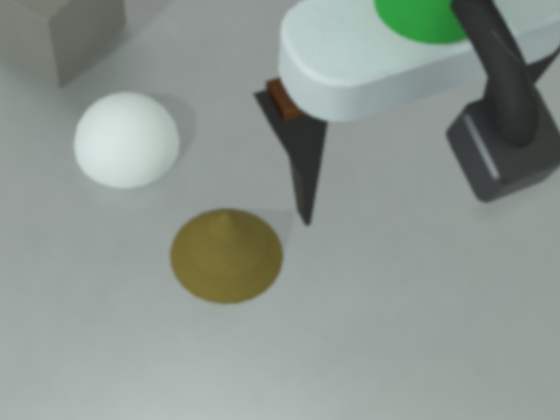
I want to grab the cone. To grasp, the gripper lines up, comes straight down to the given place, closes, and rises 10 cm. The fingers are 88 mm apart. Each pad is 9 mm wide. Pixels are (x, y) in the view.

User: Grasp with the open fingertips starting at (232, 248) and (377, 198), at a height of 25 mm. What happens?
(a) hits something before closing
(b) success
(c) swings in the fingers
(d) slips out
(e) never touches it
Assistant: a
